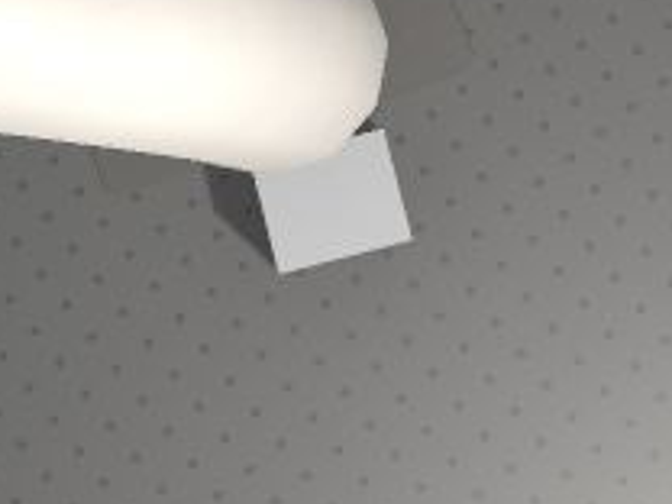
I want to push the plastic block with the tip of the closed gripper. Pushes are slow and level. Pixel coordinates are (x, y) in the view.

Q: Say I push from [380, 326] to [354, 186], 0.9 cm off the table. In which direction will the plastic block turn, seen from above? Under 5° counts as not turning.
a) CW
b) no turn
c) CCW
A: c
